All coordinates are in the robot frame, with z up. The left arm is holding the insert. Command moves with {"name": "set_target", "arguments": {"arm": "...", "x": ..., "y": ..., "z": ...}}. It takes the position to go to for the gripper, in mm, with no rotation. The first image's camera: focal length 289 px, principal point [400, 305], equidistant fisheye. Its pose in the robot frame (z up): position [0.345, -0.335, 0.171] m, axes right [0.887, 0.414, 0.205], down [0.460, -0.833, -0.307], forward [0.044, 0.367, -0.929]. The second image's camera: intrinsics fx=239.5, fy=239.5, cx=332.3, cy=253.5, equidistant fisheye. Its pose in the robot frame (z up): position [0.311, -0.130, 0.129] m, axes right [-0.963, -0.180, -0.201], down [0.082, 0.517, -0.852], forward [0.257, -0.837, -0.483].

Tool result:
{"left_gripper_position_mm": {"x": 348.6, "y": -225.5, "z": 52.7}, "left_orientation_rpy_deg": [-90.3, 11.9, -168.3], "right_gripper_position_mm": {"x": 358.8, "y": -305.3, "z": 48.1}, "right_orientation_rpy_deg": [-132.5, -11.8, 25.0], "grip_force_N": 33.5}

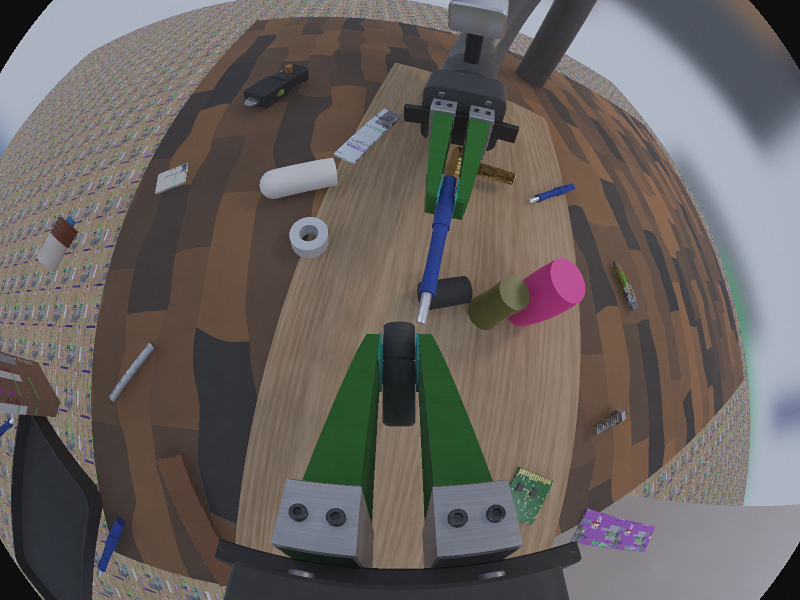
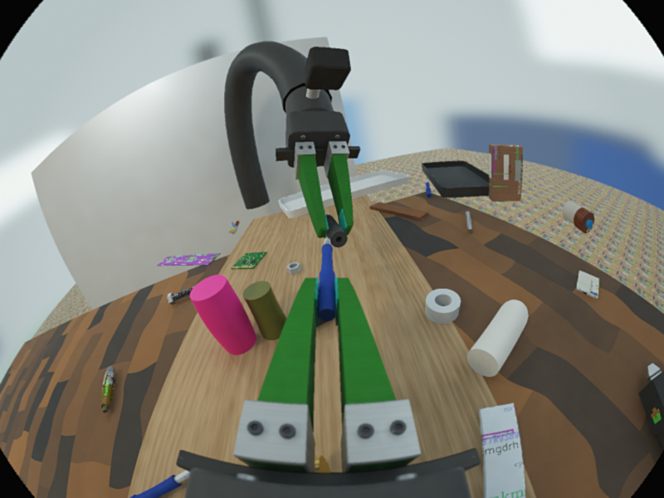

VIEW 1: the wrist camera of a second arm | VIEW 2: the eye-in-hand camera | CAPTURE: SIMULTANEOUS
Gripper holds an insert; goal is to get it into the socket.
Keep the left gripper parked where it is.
{"name": "set_target", "arguments": {"arm": "left", "x": 348.6, "y": -225.5, "z": 52.7}}
